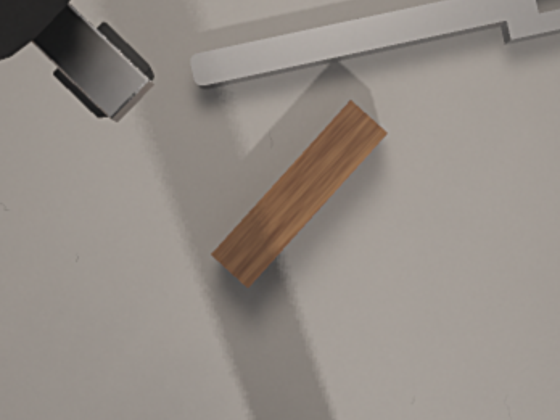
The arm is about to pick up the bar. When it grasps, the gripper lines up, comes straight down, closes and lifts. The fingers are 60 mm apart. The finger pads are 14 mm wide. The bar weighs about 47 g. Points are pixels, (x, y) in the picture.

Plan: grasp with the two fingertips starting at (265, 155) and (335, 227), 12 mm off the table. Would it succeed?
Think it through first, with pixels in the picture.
Way in: clear.
The fingers overlap it by 11 mm from their tips.
Width at the pads: 29 mm
Once gripped, the pads press on it head-on.
Weight: about 47 g
Center of mass: (299, 194), 1 mm horizontally from the middle of where it's gripped
The pads can hold that.
Answer: Yes
